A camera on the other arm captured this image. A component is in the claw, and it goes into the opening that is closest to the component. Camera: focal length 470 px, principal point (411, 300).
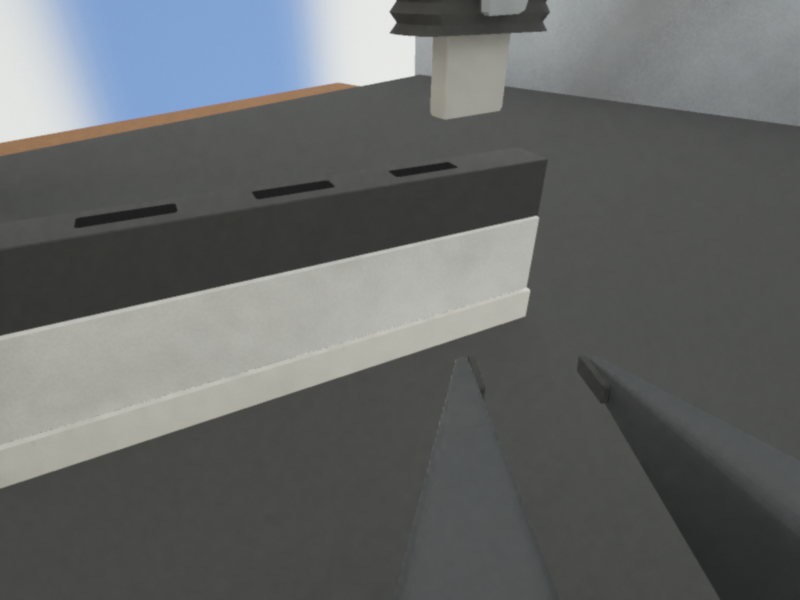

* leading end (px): (466, 112)
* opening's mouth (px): (423, 169)
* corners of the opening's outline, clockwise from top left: (387, 170), (448, 161), (459, 167), (396, 177)
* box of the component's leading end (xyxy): [430, 106, 501, 119]
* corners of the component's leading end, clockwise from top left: (430, 115), (486, 106), (501, 110), (444, 119)
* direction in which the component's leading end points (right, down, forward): [-0.02, 0.83, 0.56]
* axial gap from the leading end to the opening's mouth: 23.0 mm
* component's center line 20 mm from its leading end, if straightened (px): (472, 45)
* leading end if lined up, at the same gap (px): (425, 105)
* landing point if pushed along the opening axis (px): (461, 179)
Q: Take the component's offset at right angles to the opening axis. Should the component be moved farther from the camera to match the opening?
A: Yes
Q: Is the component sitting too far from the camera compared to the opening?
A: No
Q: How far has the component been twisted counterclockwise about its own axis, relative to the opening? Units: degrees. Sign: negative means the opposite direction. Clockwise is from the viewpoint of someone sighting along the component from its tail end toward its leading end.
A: +9
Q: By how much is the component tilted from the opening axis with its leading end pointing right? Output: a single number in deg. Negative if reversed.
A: 0
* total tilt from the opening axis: 0°
